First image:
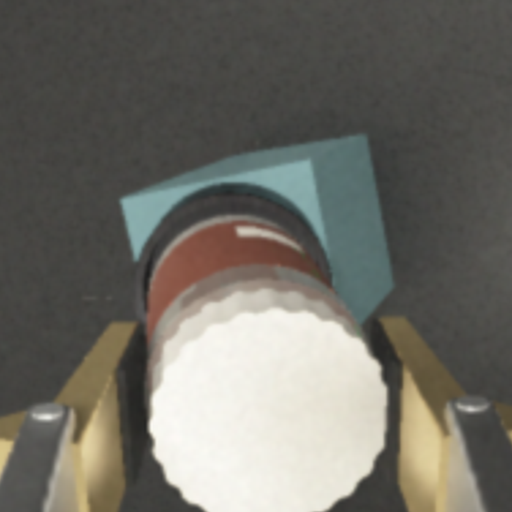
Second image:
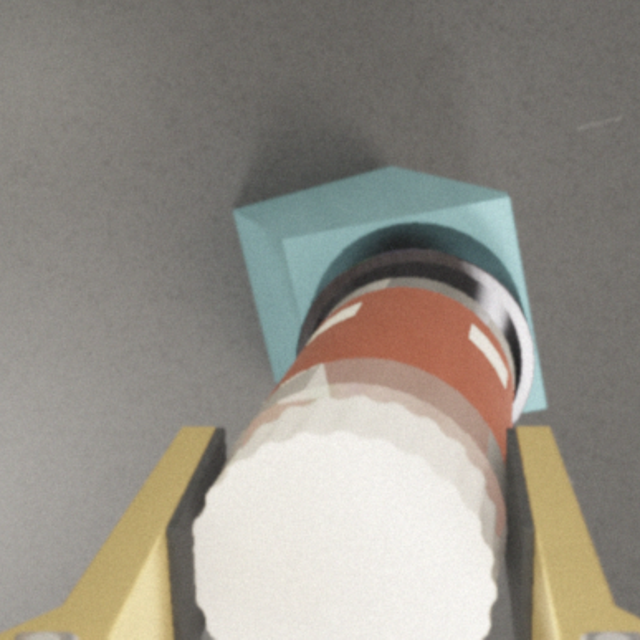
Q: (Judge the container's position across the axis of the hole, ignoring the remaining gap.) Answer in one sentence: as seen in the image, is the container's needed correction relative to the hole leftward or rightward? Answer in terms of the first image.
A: Its needed correction is leftward.
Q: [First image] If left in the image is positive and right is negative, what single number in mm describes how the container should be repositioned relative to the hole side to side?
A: +0.6 mm
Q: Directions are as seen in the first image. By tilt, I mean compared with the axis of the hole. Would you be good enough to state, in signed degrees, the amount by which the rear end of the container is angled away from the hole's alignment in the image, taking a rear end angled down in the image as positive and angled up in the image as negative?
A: +2.6°
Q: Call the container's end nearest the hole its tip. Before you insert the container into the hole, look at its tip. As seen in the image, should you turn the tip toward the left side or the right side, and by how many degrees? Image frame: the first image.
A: The right side, 6.3 degrees
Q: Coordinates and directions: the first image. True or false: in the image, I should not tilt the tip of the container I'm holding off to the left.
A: True
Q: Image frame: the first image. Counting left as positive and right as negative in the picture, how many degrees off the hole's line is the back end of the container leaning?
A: -6.3°
